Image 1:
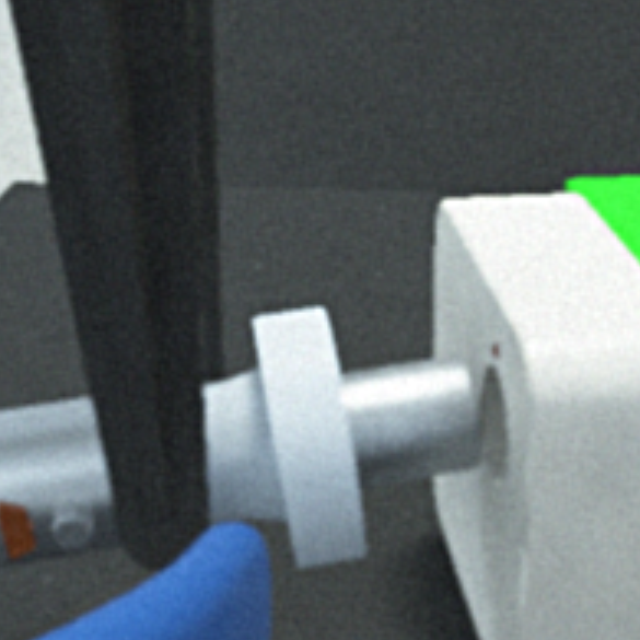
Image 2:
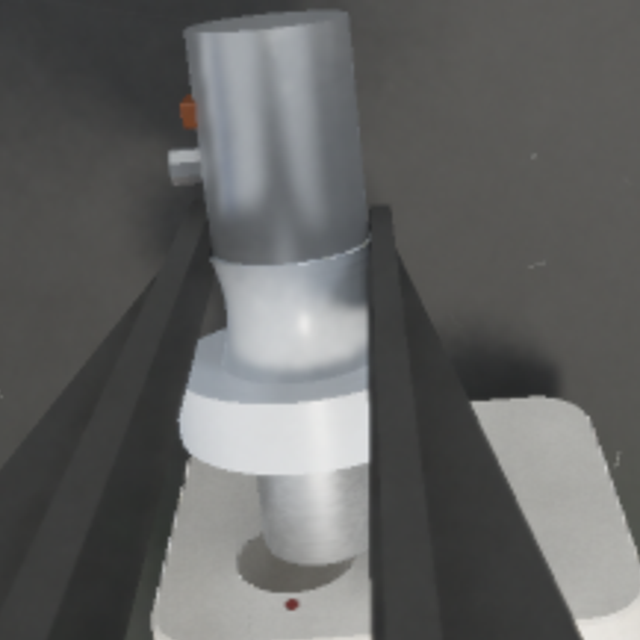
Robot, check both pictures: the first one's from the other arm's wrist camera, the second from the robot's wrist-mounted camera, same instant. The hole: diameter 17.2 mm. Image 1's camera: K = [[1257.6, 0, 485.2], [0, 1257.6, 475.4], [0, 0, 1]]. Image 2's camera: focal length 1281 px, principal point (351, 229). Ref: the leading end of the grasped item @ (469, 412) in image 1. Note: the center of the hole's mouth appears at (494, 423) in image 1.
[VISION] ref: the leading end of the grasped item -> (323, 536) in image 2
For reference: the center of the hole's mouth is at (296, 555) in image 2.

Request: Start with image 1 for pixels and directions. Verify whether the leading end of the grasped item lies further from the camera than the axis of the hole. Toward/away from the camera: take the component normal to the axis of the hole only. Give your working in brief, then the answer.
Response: Image 1: tip at (469, 412), hole at (494, 423)
Image 2: tip at (323, 536), hole at (296, 555)
Let g be the gap along the axis, d the offset away from image 1's camera, and s the offset downward in image 1
s ≈ -1.9 mm
In image 1 it looks 3.6 mm out along the axis: 0.98 g + 0.21 d = 3.6
In image 2 it looks 4.2 mm across the axis (right is positive): 0.93 d - 0.38 s = 4.2
Solving: g = 2.9 mm, d = 3.7 mm
So: yes

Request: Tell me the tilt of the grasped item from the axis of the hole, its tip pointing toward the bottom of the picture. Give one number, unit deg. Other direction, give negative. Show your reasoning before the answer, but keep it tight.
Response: Tip at (469, 412)
50 mm back along its center line: (125, 469)
If it were straight, that would be at (119, 438)
The difference has a component of 31.9 px toward the bottom of the picture
At about 7.1 px/mm, that's 31.9 / 7.1 = 4.5 mm
Its rear end leans asin(4.5 / 50) = 5° that way, so its tip points toward the top of the picture
So: -5

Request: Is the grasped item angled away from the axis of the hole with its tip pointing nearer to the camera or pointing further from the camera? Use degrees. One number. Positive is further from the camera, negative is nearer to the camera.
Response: -3
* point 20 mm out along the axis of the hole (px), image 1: (357, 433)
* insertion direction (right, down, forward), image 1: [0.98, -0.08, 0.20]
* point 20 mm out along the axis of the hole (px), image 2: (281, 436)
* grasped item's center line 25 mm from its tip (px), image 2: (305, 376)
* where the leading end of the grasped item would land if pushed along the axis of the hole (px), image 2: (324, 553)
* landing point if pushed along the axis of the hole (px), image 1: (488, 410)

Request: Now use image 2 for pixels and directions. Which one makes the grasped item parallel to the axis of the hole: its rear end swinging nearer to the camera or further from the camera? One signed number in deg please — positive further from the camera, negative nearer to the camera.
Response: -6

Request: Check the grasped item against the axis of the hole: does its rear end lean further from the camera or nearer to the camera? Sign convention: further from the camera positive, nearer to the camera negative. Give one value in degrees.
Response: 6
